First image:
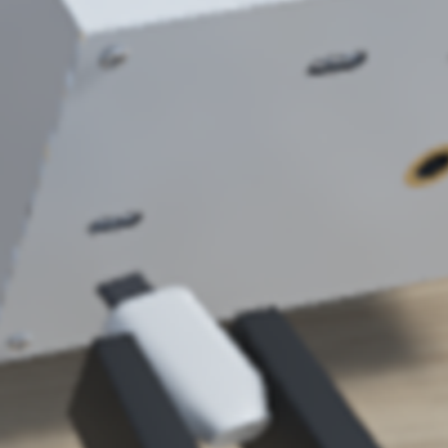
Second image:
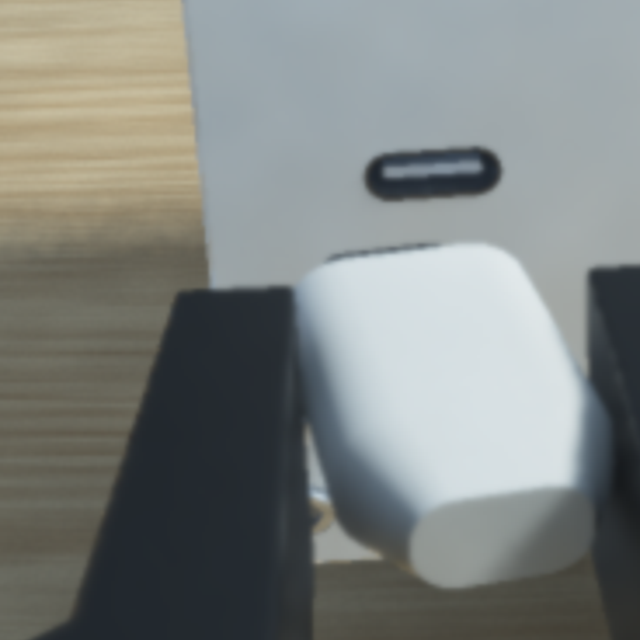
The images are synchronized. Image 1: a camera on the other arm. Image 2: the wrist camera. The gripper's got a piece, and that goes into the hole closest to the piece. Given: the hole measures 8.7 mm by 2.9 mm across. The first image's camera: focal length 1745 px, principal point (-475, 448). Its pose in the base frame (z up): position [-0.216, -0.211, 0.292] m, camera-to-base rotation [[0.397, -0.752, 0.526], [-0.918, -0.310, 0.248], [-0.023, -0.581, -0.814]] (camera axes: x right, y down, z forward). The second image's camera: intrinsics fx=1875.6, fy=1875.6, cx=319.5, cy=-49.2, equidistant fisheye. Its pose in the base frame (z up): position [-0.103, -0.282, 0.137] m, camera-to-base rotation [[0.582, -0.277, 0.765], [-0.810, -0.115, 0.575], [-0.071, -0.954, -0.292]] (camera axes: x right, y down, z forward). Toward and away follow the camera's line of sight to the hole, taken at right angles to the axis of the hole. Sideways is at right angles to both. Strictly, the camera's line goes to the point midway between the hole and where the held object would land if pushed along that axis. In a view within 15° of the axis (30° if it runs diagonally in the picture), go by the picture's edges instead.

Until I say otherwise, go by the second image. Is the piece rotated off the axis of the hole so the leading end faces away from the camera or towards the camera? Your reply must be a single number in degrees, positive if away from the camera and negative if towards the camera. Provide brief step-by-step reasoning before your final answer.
If it were straight, the piece would be seen about 27° from end-on
It's seen about 27° from end-on
Its rear end leans 27 - 27 = 0°
So: 0
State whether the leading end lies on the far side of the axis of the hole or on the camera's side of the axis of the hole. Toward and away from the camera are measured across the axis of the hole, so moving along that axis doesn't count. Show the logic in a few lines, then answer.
The second image: leading end at (384, 264), hole at (433, 174)
The first image: leading end at (117, 280), hole at (115, 223)
Let g be the gap along the axis, d the offset away from the second image's camera, and s the offset to the right in the second image
s ≈ -3.7 mm
In the second image it looks 5.3 mm out along the axis: 0.41 g + 0.91 d + 0.03 s = 5.3
In the first image it looks 8.1 mm out along the axis: 0.82 g + 0.49 d + 0.28 s = 8.1
Solving: g = 10.4 mm, d = 1.3 mm
So: far side
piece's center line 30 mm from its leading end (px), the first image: (229, 422)
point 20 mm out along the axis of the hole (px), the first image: (168, 317)
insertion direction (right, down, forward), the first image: [-0.21, -0.79, 0.57]
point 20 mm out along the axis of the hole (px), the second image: (450, 312)
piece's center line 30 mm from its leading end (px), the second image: (493, 512)
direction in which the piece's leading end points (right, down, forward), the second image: [-0.15, -0.26, 0.96]
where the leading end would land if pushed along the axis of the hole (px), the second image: (380, 197)
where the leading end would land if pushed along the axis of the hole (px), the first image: (91, 233)
